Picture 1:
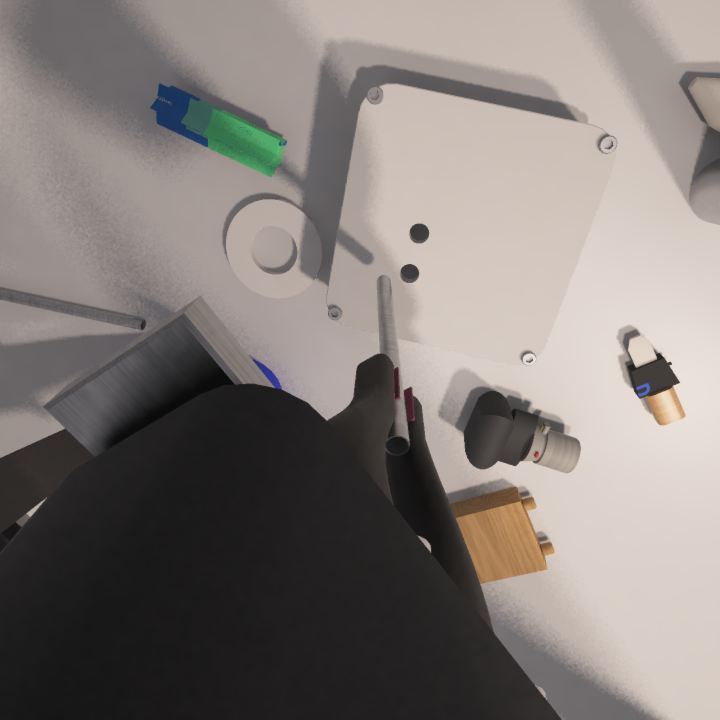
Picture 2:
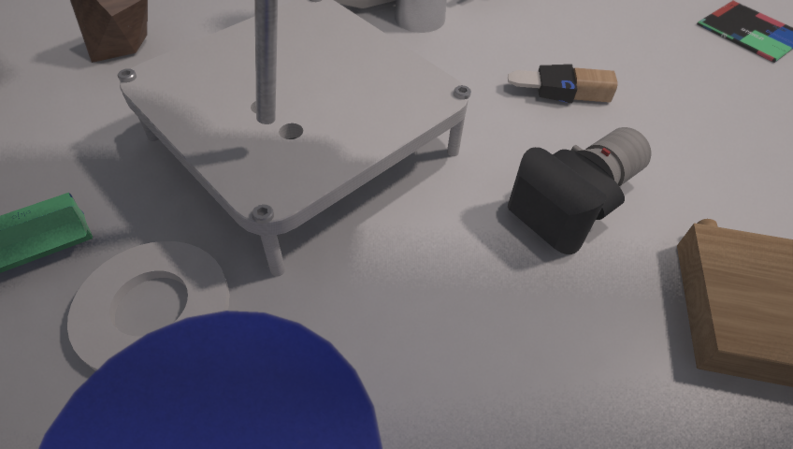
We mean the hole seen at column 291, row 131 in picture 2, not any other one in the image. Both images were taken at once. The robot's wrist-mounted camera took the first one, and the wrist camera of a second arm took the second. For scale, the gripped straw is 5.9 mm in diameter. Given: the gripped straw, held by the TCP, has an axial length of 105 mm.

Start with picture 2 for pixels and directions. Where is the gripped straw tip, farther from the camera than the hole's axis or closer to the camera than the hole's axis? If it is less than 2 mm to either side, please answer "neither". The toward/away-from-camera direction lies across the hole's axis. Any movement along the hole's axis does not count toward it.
Closer
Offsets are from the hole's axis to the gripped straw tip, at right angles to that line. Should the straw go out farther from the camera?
Yes
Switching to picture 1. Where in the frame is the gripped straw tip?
[383, 281]
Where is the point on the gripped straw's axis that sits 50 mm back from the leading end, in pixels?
[388, 337]
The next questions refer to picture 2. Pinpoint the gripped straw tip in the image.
[265, 118]
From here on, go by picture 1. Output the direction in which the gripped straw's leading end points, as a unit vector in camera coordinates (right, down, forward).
[0.01, -0.49, 0.87]
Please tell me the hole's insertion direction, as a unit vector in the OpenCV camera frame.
[0.14, -0.40, 0.91]
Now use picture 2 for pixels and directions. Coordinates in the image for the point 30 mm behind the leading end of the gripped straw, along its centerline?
[266, 31]
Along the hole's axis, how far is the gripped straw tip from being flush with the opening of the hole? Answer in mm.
12.7 mm
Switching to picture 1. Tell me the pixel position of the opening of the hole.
[409, 273]
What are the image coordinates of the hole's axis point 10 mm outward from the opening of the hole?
[408, 279]
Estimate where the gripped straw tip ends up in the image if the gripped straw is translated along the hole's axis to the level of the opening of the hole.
[386, 274]
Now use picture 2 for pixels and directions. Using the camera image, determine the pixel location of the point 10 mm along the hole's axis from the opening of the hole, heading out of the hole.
[287, 108]
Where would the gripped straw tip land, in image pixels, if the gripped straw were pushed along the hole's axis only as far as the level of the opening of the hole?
[272, 147]
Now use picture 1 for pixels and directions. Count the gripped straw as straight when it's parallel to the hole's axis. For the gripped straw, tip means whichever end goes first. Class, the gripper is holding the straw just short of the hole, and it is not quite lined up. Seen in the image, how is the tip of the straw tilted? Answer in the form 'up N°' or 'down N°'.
up 5.7°
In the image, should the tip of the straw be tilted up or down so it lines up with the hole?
down
